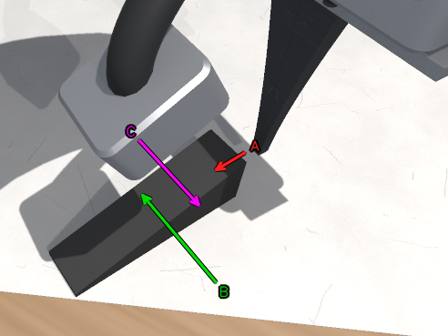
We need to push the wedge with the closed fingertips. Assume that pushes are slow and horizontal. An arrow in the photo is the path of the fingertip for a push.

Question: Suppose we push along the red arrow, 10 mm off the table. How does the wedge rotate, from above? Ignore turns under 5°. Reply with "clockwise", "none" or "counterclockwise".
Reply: none
